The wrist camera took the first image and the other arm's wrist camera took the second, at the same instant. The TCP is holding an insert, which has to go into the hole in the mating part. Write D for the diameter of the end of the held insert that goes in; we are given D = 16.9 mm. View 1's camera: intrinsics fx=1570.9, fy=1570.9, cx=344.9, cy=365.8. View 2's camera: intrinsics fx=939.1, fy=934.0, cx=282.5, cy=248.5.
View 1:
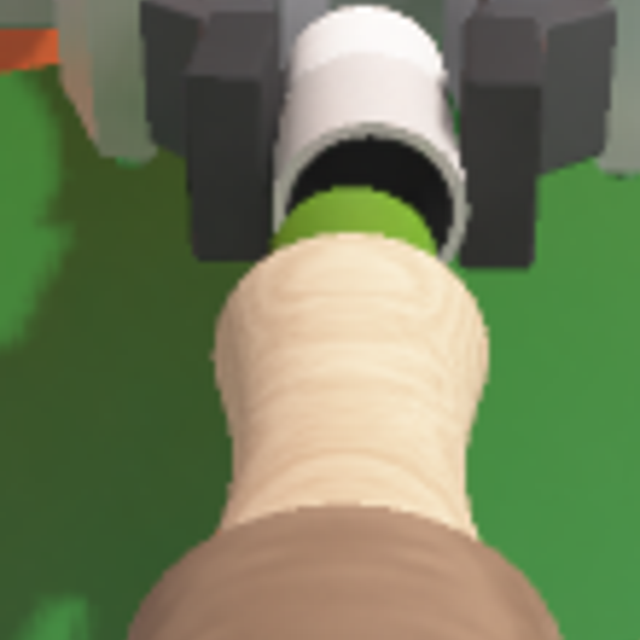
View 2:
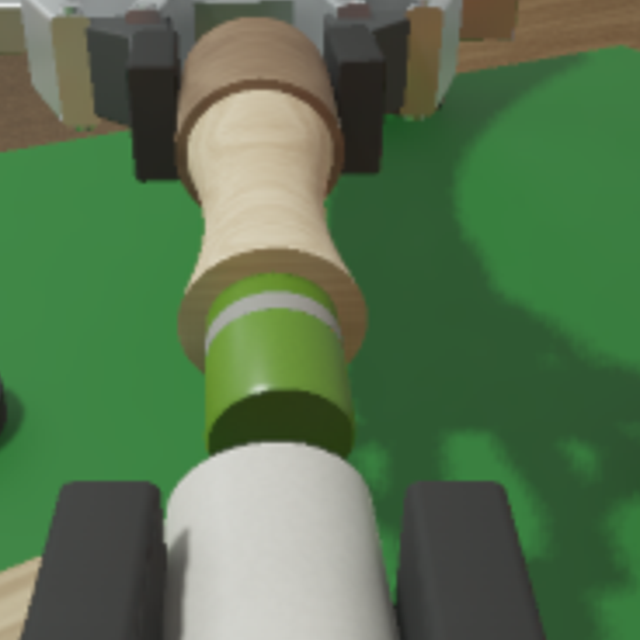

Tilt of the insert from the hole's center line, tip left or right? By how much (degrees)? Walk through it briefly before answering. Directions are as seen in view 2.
Tip at (281, 442)
50 mm back along its center line: (263, 203)
If it were straight, that would be at (257, 215)
The difference has a component of 7.2 px right
At about 6.48 px/mm, that's 7.2 / 6.48 = 1.1 mm
Its back end leans asin(1.1 / 50) = 1° that way, so its tip points left
So: 1° left
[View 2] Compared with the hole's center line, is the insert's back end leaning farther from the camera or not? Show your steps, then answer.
Tip at (281, 442)
50 mm back along its center line: (263, 203)
If it were straight, that would be at (257, 215)
The difference has a component of 11.2 px closer to the camera
At about 5.59 px/mm, that's 11.2 / 5.59 = 2.0 mm
Its back end leans asin(2.0 / 50) = 2° that way, so its tip points farther from the camera
So: No
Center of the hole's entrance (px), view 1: (369, 214)
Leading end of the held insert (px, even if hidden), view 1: (352, 264)
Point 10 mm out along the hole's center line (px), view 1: (372, 256)
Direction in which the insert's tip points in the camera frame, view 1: [0.01, -0.47, 0.88]
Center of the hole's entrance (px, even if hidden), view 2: (269, 518)
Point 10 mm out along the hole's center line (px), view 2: (264, 447)
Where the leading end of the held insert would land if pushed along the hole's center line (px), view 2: (289, 519)
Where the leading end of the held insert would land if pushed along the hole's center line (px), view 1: (351, 217)
